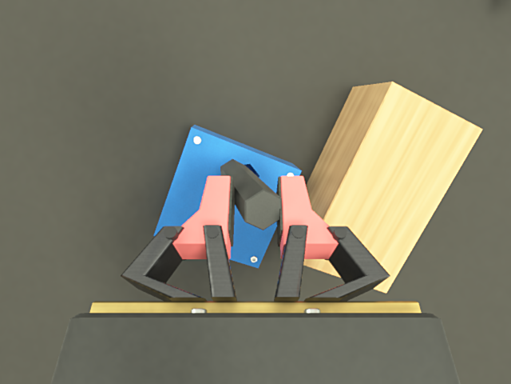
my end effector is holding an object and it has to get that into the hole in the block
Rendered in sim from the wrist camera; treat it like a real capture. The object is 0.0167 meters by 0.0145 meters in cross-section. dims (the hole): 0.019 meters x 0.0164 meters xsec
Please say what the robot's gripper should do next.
Swing the object's back end 7.5 degrees left, pivoting on its tip. Twist it 22.2 degrees clockwise, as seen from its back end. Shift the object 6.9 mm right and 4.1 mm down in the image. Then push it straight in.
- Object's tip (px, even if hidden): (232, 172)
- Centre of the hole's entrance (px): (244, 178)
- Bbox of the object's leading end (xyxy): [221, 160, 244, 184]
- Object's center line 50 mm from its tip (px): (252, 197)
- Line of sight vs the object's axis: 15.9 degrees
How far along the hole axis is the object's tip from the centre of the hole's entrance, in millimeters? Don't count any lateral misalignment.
Unclear from nearly end-on: roughly 0 to 8 mm. A side view would settle it.
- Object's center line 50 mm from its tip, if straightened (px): (237, 197)
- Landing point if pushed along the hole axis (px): (232, 171)
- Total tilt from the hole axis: 7.5 degrees
